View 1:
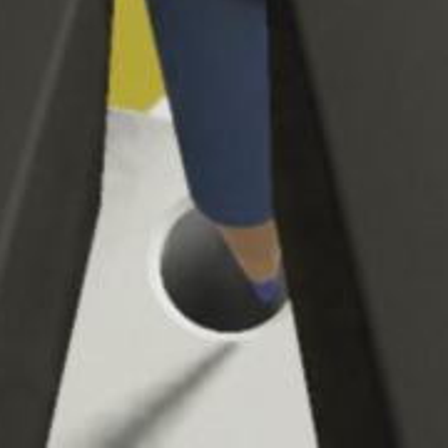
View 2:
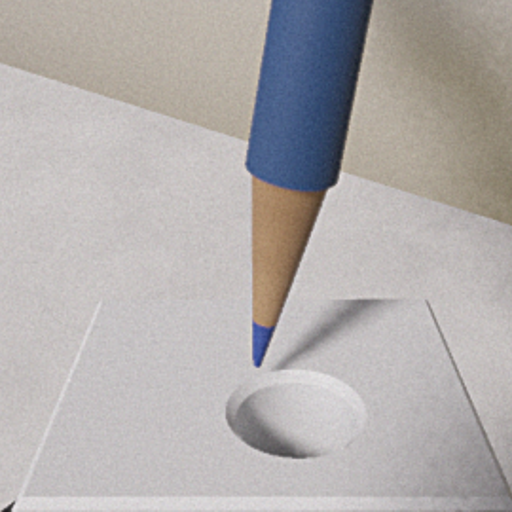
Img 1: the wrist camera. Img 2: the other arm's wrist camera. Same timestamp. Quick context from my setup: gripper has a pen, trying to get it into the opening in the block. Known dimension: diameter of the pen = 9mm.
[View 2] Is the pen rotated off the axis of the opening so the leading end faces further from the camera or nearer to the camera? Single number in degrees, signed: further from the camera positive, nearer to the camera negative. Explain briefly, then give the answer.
If it were straight, the pen would be seen about 58° from end-on
It's seen about 55° from end-on
Its tail end leans 58 - 55 = 3° nearer to the camera, so its leading end points further from the camera
Answer: 3
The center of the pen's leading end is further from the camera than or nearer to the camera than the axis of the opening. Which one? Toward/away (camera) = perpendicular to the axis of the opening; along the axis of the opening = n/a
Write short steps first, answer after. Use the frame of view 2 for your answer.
View 2: leading end at (257, 364), opening at (295, 410)
View 1: leading end at (266, 296), opening at (228, 261)
Let g be the gap along the axis, d the offset away from view 2's camera, and s the offset to the right in view 2
s ≈ -3.8 mm
In view 2 it looks 4.1 mm out along the axis: 0.82 g + 0.57 d + 0.02 s = 4.1
In view 1 it looks -2.4 mm out along the axis: 0.36 g - 0.93 d + 0.05 s = -2.4
Solving: g = 2.7 mm, d = 3.4 mm
Answer: Further
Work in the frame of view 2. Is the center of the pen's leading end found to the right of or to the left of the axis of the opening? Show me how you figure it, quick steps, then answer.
Leading end at (257, 364), opening at (295, 410)
Gap along the axis ≈ 2.8 mm
Pushed straight in, it lands at (257, 389)
Its miss has a component of 38.2 px to the left
Scale that way ≈ 9.94 px/mm
Offset = 38.2 / 9.94 = 3.8 mm
Answer: Left
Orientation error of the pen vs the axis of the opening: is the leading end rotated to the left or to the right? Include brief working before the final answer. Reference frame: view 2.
Leading end at (257, 364)
30 mm back along its center line: (306, 85)
If it were straight, that would be at (254, 77)
The difference has a component of 52.4 px to the right
At about 10.7 px/mm, that's 52.4 / 10.7 = 4.9 mm
Its tail end leans asin(4.9 / 30) = 9° that way, so its leading end points to the left
Answer: Left
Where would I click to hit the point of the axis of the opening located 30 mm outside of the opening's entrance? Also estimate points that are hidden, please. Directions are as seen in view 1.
(249, 114)
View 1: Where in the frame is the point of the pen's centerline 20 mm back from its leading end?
(245, 182)
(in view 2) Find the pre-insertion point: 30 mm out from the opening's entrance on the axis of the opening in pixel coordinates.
(295, 114)
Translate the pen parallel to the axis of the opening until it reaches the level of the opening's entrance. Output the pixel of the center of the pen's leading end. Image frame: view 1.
(264, 308)
